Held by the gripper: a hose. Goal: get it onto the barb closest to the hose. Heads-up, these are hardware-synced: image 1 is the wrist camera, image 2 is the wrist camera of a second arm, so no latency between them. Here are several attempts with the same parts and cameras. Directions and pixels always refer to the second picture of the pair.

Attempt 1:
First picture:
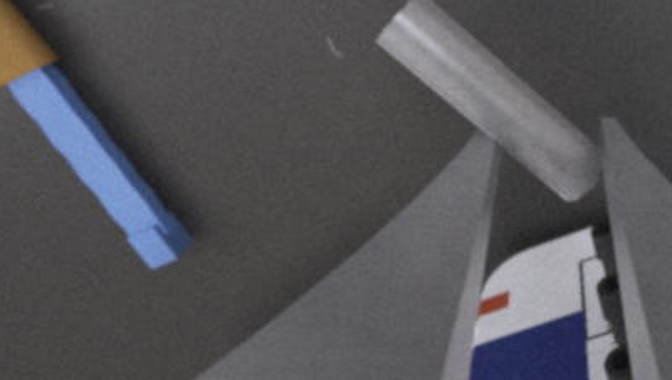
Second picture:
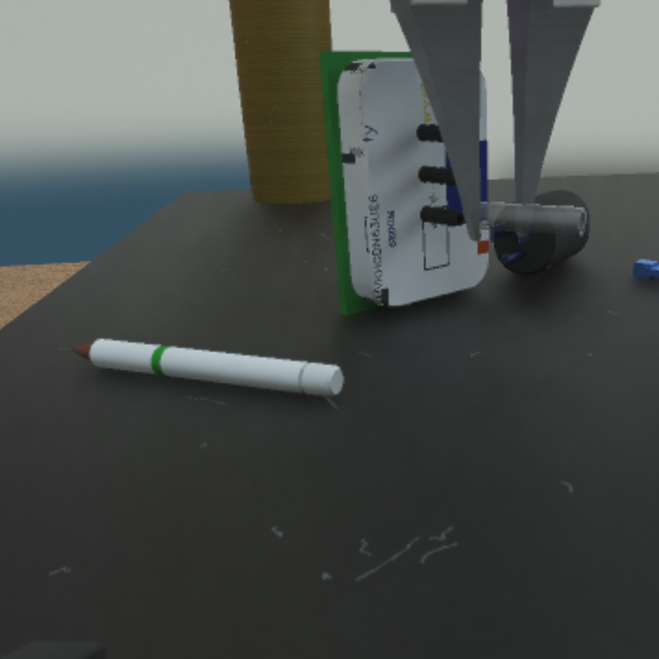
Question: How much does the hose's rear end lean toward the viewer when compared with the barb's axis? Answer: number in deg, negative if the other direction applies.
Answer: -25

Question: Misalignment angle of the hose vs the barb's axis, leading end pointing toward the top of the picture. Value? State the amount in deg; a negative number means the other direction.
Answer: -5
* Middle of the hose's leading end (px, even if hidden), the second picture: [479, 215]
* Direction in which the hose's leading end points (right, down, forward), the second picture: [-0.93, -0.13, 0.35]
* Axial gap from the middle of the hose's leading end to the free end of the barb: 11.2 mm

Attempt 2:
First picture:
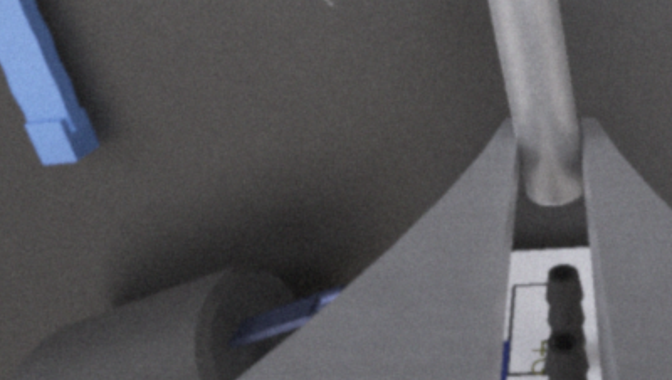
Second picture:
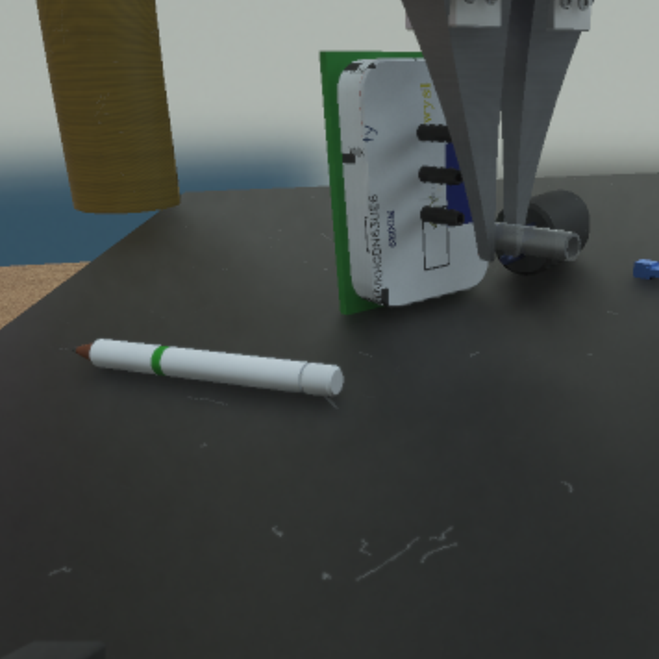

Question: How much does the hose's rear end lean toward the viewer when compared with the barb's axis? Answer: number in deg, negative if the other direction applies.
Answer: -5

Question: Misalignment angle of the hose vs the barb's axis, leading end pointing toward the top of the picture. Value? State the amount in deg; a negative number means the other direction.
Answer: -1
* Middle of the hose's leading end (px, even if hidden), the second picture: [485, 234]
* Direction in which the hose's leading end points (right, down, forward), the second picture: [-0.75, -0.22, 0.62]
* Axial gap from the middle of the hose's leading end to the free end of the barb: 13.0 mm
